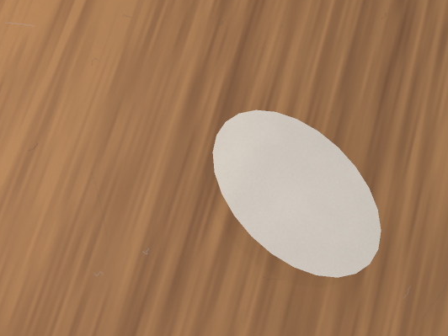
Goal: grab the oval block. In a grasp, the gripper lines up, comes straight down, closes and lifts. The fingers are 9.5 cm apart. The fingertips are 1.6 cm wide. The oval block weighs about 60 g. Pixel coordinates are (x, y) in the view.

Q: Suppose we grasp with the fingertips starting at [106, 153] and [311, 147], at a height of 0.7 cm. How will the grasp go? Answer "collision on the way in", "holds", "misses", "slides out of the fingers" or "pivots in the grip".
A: collision on the way in
